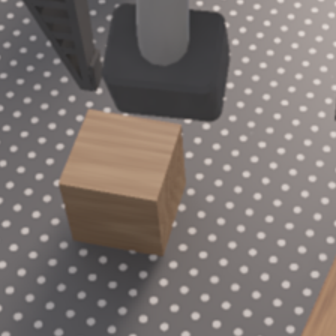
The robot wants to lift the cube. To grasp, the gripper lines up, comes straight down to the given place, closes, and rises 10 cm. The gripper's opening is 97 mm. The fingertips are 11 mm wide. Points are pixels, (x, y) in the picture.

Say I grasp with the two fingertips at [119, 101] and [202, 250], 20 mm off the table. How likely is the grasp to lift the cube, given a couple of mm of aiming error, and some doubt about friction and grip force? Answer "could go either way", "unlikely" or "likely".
unlikely
